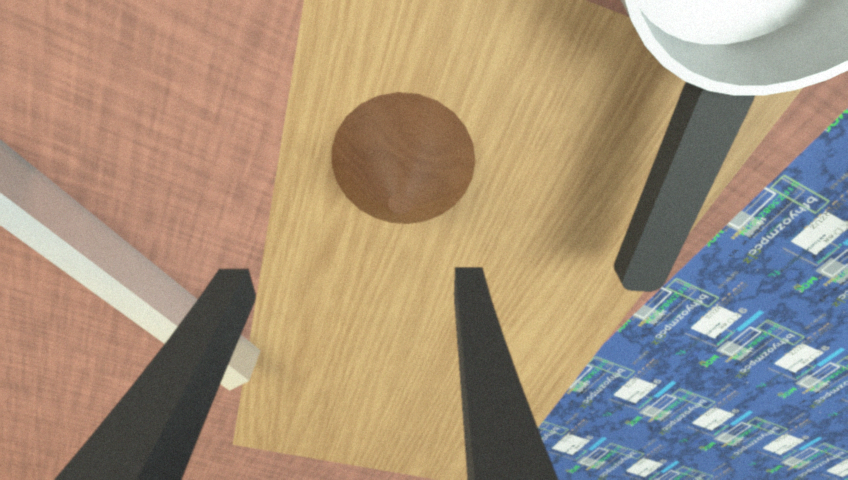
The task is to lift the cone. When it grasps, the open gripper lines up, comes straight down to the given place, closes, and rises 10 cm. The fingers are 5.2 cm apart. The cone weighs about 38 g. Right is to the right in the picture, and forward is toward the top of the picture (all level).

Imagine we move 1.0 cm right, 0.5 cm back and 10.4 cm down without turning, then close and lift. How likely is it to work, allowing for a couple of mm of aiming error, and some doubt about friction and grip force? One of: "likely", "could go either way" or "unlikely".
unlikely

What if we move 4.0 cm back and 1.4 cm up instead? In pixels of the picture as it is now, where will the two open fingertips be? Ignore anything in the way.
[267, 423] and [451, 422]

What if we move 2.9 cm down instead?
[280, 221] and [449, 220]

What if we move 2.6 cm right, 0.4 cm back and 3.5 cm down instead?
[366, 221] and [527, 220]
